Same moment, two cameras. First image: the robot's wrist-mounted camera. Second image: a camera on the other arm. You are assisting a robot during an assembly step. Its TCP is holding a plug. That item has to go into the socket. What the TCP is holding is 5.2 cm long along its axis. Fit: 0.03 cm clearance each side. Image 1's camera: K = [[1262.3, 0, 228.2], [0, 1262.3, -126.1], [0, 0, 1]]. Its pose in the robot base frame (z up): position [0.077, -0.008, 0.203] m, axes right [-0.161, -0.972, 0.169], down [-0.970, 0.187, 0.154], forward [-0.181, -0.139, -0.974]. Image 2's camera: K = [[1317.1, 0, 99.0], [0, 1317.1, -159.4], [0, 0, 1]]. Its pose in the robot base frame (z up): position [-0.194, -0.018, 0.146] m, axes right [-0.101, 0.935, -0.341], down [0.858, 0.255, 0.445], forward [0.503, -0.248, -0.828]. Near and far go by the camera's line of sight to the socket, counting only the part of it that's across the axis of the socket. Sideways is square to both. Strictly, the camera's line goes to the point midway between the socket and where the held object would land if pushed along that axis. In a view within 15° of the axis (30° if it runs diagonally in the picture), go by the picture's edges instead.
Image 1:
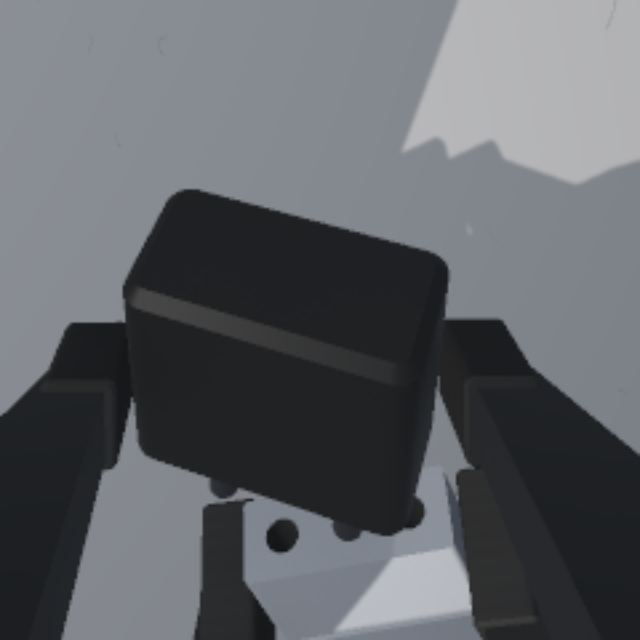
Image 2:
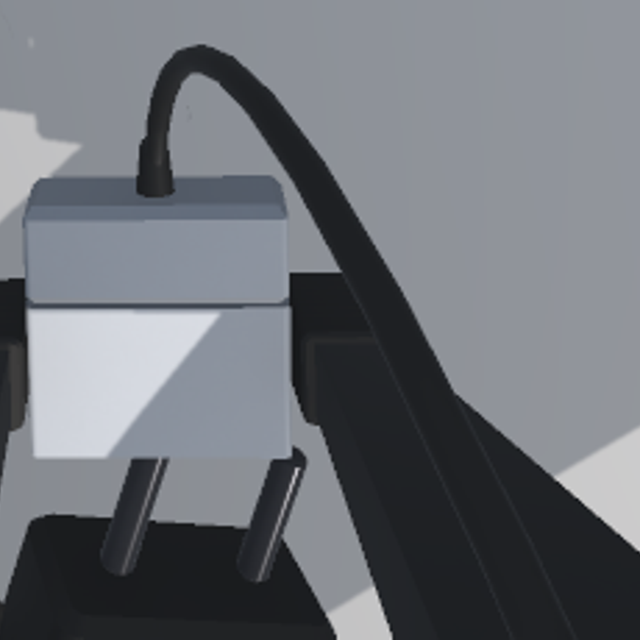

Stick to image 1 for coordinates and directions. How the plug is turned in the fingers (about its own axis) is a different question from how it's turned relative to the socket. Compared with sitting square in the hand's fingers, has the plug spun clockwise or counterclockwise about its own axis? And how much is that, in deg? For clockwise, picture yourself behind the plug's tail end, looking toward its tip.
20° clockwise
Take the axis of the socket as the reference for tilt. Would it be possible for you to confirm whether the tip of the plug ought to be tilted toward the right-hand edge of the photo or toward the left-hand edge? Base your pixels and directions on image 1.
It ought to be tilted toward the right-hand edge.
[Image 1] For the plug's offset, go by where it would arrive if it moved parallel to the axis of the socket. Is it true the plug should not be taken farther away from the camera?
Yes
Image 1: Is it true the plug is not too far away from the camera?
No
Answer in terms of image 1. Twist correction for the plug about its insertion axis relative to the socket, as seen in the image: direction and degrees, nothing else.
counterclockwise 20°
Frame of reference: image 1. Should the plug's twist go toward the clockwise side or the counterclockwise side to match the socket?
counterclockwise
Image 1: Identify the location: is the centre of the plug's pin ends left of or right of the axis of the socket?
Left
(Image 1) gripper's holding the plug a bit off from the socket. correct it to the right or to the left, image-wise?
to the right
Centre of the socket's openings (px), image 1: [344, 524]
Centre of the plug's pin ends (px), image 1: [284, 507]
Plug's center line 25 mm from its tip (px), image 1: [285, 403]
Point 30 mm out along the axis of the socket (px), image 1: [279, 411]
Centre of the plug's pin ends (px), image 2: [225, 446]
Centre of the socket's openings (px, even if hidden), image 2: [161, 430]
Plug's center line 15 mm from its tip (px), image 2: [190, 551]
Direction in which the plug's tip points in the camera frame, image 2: [0.29, -0.95, -0.14]
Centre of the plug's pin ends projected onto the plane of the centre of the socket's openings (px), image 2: [225, 420]
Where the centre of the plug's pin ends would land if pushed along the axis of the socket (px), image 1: [292, 518]
